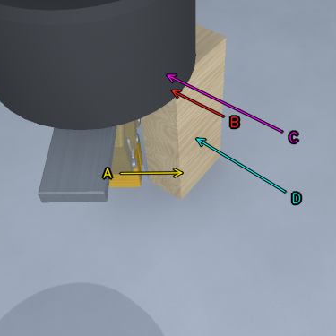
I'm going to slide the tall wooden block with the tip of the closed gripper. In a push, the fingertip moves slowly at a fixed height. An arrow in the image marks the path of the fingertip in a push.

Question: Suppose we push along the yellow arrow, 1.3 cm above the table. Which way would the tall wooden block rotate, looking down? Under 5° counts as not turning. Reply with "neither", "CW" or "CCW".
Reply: CCW
